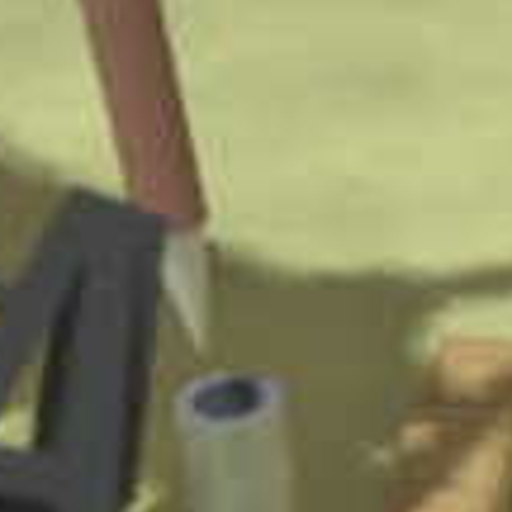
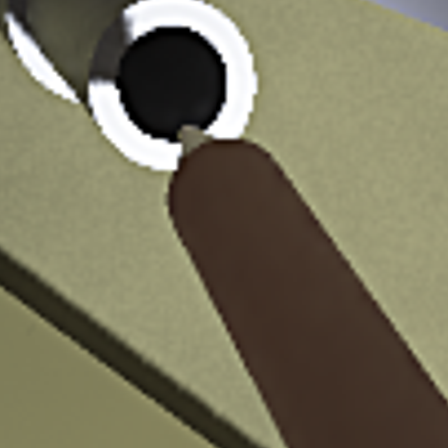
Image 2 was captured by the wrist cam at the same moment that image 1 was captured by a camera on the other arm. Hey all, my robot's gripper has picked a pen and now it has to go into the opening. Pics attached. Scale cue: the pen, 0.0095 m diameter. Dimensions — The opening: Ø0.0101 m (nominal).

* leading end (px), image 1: (203, 351)
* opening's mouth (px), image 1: (229, 399)
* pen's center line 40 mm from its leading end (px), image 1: (135, 67)
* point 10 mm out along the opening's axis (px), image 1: (219, 336)
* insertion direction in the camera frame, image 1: [0.02, 0.82, 0.58]
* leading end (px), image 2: (186, 130)
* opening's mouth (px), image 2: (172, 84)
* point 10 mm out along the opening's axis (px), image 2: (196, 105)
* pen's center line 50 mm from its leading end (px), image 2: (314, 341)
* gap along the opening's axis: 7.7 mm
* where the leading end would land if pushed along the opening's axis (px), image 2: (169, 113)
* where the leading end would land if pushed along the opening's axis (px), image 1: (211, 399)

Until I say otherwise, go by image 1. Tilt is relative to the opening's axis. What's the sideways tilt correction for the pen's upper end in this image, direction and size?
Right, 3.8°

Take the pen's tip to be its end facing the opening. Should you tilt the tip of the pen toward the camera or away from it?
away
